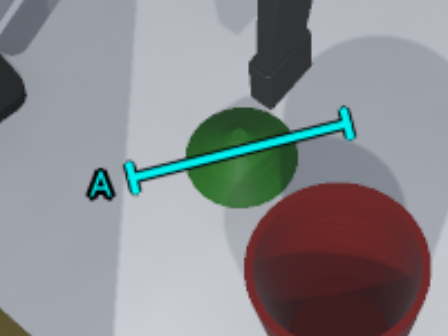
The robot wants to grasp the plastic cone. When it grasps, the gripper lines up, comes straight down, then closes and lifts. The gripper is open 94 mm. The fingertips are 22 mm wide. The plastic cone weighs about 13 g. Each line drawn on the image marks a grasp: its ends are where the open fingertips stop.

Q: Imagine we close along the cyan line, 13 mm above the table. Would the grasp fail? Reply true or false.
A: true
